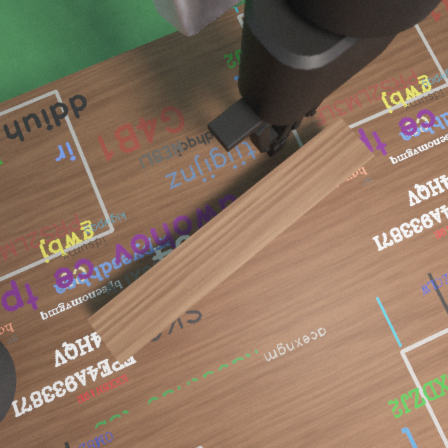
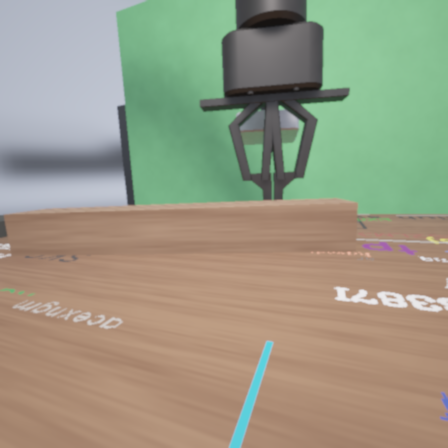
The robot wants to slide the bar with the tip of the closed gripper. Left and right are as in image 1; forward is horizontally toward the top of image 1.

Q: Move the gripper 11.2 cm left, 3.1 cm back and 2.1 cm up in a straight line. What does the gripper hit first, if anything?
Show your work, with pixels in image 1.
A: Path of the gripper's tip: (272, 147) to (133, 176)
Height above the table: 0.5 cm to 2.6 cm
Nothing is in the way.
Answer: Nothing
